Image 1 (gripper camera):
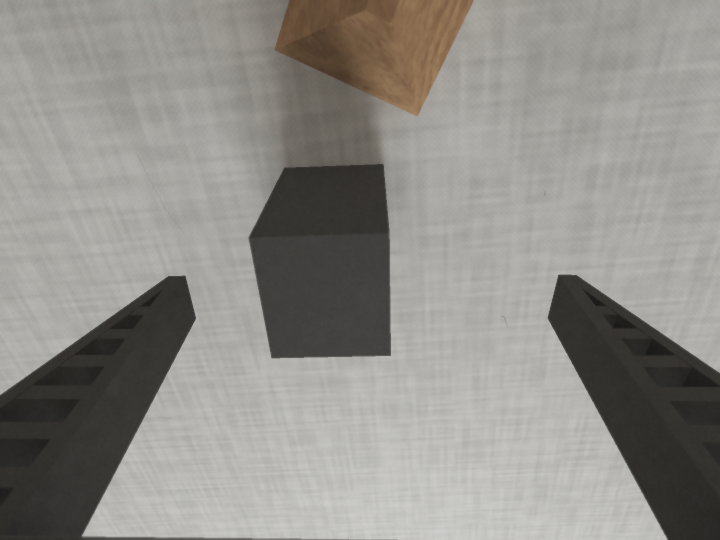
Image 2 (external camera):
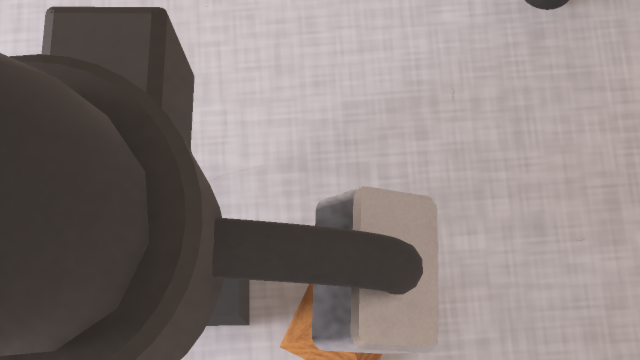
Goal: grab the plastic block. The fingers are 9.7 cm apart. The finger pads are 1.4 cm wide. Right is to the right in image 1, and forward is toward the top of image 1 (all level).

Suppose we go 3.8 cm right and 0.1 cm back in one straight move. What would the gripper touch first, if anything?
The plastic block
